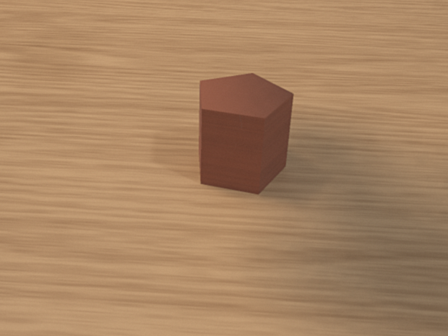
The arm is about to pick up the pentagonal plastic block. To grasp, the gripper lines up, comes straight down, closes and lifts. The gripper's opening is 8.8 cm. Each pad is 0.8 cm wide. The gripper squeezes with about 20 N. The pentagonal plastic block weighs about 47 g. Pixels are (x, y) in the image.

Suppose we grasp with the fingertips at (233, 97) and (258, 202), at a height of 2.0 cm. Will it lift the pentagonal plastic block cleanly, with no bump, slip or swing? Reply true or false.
true
